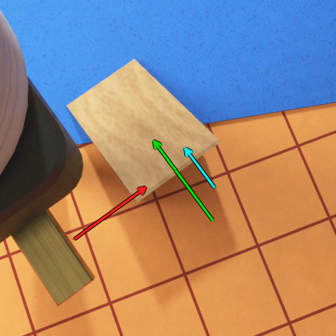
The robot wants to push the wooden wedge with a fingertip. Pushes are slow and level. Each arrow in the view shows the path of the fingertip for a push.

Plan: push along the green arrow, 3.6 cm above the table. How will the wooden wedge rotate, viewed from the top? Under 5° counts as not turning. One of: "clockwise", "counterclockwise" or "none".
none
